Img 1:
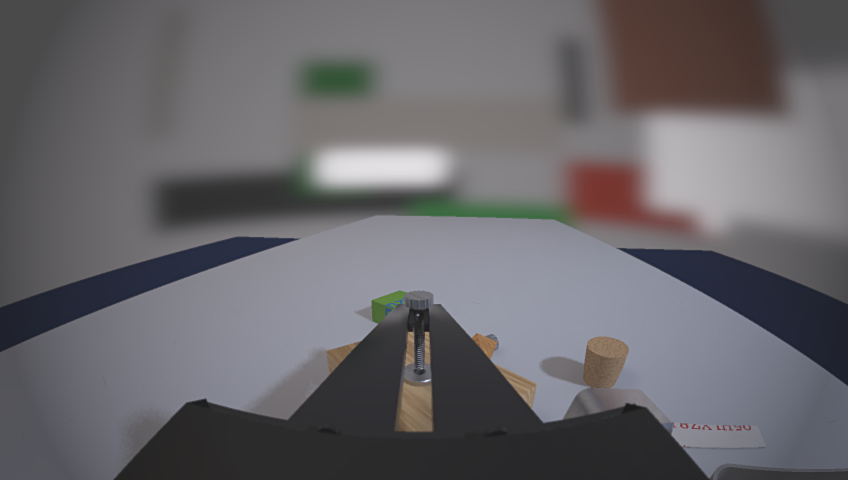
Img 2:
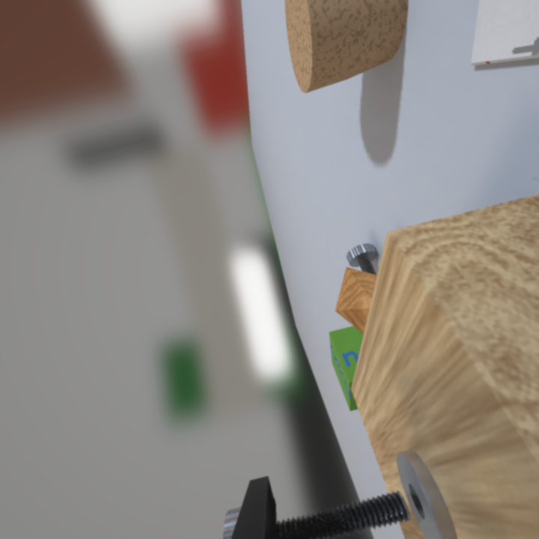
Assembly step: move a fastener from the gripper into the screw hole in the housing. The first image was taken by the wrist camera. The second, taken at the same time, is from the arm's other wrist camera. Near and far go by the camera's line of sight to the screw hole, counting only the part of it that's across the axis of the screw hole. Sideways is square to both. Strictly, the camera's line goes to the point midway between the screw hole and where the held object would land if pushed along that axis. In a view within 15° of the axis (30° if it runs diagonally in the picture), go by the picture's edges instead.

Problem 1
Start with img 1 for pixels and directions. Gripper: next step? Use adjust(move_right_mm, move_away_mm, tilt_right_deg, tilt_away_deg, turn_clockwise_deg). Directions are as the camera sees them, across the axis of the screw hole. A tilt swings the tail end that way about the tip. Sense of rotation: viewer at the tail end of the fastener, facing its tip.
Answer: adjust(0.0, 0.2, 0, 0, 0)
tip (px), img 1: [419, 366]
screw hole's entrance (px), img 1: [419, 371]
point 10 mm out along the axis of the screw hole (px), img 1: [419, 356]
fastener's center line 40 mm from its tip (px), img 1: [419, 299]
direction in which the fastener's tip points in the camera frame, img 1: [0.00, 0.99, 0.17]
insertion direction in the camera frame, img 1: [0.00, 0.99, 0.17]
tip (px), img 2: [404, 505]
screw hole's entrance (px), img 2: [416, 501]
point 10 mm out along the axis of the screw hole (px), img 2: [375, 511]
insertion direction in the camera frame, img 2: [0.97, -0.24, 0.00]
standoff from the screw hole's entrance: 3.1 mm
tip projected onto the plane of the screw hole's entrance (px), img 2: [416, 501]
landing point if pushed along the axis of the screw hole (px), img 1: [419, 371]
